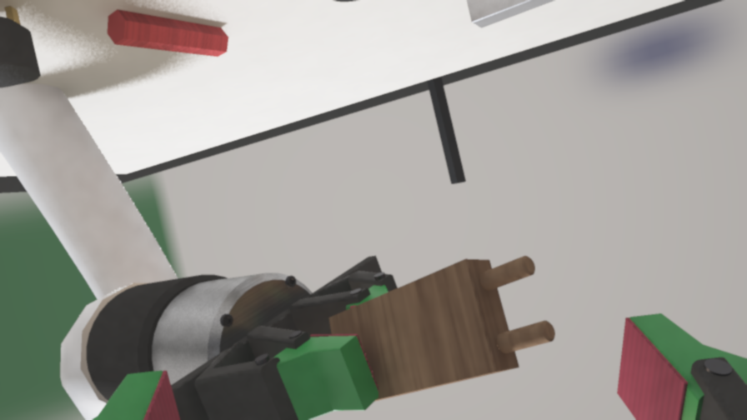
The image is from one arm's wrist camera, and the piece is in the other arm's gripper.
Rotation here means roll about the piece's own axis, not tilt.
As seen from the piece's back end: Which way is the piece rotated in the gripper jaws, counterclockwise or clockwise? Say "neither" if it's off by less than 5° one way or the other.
counterclockwise

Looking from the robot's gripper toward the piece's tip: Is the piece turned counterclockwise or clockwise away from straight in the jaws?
counterclockwise

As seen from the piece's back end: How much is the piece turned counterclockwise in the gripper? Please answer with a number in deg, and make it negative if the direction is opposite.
+26

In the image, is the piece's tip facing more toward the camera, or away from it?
toward
